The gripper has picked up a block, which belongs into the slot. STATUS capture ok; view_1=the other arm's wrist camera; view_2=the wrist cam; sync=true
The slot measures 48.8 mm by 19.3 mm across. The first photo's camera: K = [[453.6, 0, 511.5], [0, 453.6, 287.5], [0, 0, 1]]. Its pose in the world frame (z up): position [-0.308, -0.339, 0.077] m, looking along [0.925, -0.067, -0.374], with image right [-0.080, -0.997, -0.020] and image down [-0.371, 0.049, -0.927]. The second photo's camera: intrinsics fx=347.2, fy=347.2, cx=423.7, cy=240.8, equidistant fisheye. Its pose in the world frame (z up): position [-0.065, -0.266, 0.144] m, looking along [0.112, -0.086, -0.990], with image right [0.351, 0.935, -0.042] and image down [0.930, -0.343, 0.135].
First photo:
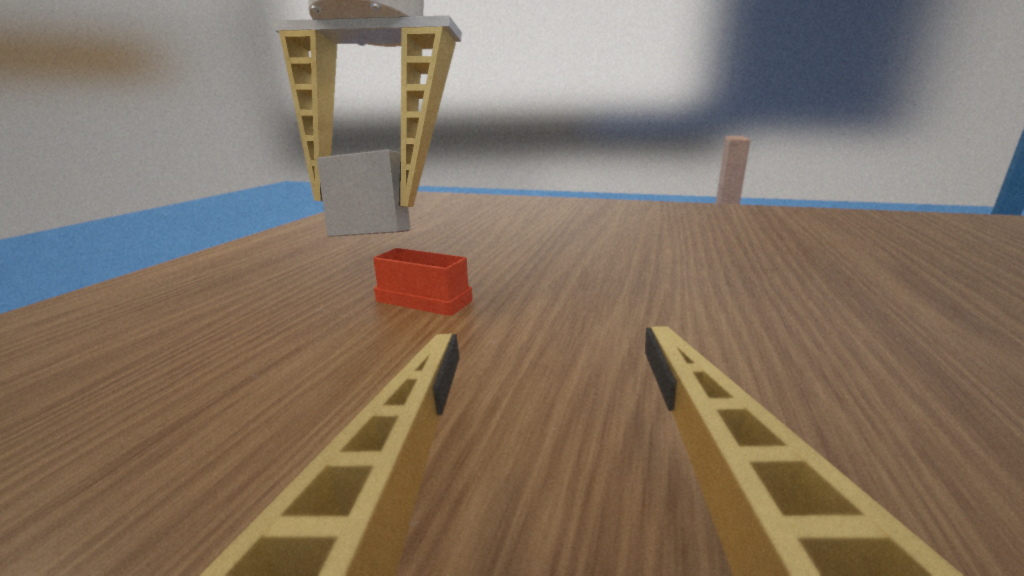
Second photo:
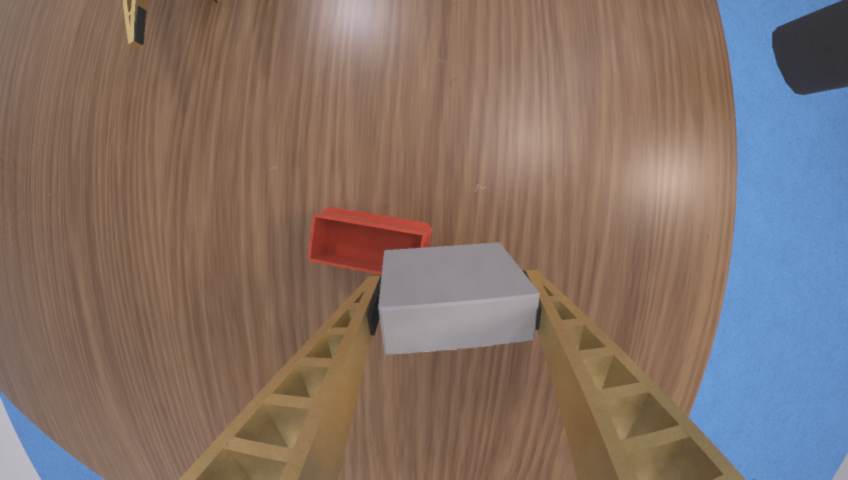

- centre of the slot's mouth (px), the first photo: [419, 257]
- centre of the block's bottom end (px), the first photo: [369, 234]
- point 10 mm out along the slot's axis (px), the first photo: [417, 240]
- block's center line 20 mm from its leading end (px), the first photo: [365, 200]
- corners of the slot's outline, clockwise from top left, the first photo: [375, 257], [396, 248], [464, 257], [445, 267]
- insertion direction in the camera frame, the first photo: [0.02, 0.93, 0.37]
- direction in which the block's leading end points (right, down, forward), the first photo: [0.07, 0.98, 0.16]
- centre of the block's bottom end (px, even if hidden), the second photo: [443, 264]
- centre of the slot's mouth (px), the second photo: [364, 247]
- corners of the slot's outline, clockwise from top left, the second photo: [315, 216], [422, 235], [415, 278], [310, 258]
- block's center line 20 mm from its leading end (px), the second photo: [449, 287]
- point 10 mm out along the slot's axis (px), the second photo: [358, 251]
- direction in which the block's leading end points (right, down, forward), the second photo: [-0.07, -0.33, 0.94]
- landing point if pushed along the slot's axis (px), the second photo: [442, 259]
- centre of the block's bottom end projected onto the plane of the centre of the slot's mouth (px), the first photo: [371, 250]
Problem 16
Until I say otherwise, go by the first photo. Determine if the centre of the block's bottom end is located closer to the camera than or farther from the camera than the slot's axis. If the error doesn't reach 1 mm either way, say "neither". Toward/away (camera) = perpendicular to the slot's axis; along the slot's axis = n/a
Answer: farther
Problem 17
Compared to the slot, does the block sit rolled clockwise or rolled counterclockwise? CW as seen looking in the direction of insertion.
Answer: counterclockwise
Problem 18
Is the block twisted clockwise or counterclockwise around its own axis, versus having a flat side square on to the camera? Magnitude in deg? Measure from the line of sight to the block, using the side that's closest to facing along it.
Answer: 31° clockwise
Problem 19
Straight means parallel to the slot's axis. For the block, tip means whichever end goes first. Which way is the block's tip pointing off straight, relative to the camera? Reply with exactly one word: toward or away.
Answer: toward
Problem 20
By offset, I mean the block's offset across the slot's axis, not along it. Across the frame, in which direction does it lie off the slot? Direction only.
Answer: left
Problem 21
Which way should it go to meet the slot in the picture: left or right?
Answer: Right
